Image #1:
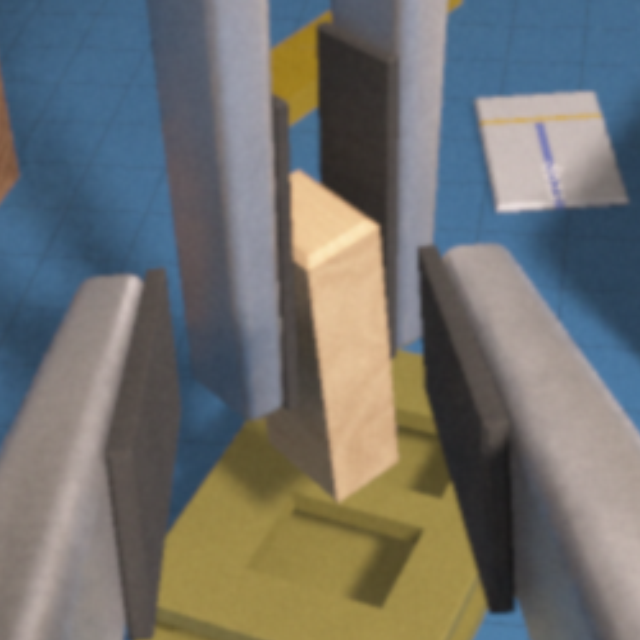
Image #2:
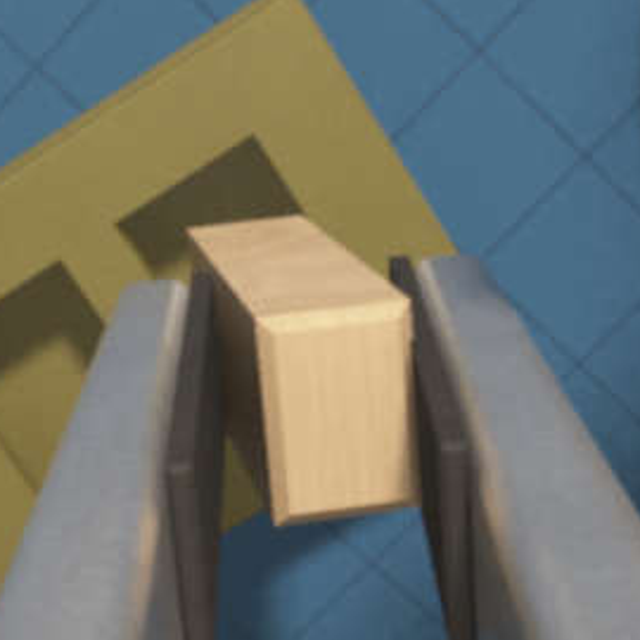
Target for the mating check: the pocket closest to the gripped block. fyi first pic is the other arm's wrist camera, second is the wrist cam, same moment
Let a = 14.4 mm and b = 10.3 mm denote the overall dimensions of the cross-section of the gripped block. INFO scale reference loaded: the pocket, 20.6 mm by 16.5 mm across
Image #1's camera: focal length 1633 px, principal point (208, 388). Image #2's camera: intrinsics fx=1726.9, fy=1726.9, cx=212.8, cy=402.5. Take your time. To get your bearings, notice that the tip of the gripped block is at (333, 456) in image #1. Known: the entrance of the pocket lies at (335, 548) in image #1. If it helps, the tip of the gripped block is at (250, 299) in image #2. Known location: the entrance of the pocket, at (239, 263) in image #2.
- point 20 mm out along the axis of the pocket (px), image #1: (330, 442)
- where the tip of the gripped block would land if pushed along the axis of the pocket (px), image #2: (243, 252)
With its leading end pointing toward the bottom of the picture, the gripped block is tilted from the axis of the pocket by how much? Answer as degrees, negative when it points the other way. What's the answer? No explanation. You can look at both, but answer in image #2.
4
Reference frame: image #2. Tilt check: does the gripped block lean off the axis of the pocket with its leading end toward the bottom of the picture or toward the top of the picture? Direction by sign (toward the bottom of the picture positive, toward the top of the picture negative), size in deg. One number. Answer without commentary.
4
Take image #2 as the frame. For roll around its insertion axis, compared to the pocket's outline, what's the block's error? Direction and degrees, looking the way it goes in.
Clockwise 28°
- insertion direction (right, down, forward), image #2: [-0.02, -0.31, 0.95]
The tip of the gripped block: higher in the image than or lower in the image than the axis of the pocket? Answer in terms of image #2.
higher
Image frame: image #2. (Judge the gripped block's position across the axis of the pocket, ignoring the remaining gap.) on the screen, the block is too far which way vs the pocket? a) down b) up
b
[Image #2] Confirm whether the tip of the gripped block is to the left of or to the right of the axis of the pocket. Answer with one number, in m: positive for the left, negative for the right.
-0.0004
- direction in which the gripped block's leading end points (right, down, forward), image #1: [0.14, 0.68, 0.72]
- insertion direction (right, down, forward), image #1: [0.08, 0.76, 0.64]
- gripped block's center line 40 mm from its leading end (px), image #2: (336, 407)
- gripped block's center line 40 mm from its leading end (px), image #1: (305, 230)
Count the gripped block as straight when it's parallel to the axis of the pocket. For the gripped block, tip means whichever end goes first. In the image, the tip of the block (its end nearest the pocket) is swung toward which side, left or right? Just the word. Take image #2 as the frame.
left
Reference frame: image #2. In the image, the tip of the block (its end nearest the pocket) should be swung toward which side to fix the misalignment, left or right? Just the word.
right
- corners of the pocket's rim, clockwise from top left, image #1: (293, 491), (425, 528), (381, 609), (244, 567)
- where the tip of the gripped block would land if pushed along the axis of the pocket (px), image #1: (338, 553)
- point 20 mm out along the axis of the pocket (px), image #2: (246, 316)
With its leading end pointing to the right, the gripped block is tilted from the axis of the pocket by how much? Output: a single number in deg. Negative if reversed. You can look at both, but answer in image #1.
3
